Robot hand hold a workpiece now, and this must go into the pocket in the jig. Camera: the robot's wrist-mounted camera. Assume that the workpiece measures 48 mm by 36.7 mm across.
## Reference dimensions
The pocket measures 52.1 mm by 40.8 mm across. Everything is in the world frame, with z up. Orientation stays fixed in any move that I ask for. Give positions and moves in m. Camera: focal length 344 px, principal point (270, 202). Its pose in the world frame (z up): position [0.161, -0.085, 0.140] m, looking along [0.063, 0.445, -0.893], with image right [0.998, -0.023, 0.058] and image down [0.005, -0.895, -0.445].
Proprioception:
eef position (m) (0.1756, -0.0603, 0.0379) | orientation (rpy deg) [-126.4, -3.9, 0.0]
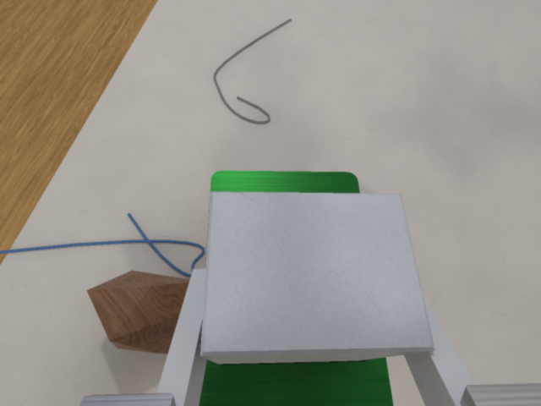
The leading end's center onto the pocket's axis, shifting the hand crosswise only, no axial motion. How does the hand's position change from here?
(0.0020, 0.0018, 0.0000)
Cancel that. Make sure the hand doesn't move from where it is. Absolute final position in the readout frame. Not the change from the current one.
(0.1756, -0.0603, 0.0379)
